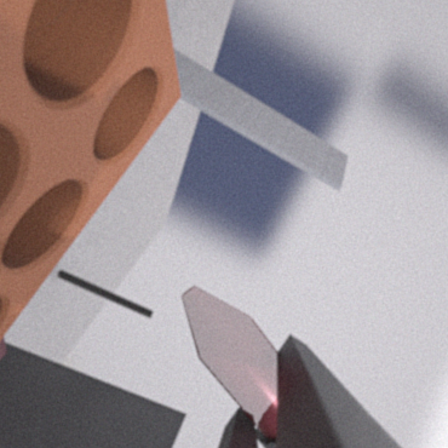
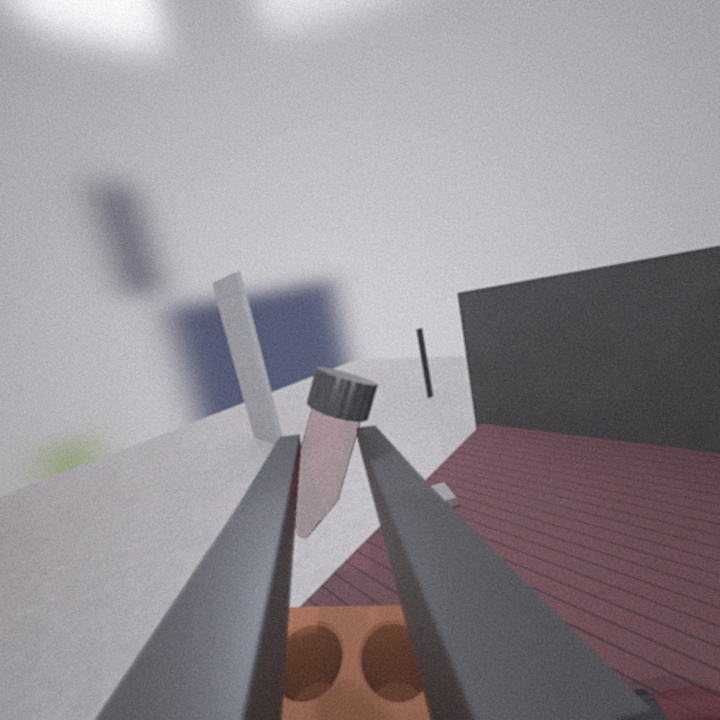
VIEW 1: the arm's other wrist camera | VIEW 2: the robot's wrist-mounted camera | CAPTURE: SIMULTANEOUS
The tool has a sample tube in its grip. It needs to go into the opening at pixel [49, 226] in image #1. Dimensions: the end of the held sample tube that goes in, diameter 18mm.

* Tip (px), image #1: (188, 290)
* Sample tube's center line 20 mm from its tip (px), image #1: (233, 347)
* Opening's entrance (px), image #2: (308, 657)
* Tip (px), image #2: (302, 534)
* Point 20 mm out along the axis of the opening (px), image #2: (301, 603)
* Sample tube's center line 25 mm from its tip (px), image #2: (321, 468)
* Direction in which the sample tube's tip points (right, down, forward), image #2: [-0.27, 0.96, 0.05]
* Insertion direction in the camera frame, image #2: [0.07, 0.98, 0.18]
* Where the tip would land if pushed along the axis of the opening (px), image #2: (310, 600)
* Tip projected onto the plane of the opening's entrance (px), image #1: (88, 227)
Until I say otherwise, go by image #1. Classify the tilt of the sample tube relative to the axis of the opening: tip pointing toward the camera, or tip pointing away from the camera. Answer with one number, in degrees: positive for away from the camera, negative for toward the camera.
-10
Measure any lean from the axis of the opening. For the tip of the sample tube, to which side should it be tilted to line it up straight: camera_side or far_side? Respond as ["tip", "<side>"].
["tip", "far_side"]
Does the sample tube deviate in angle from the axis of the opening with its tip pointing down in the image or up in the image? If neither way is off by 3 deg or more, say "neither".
Up
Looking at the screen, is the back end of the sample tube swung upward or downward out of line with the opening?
downward
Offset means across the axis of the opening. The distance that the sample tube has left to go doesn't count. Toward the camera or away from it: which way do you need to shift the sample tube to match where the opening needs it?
Toward
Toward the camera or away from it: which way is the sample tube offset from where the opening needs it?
Away
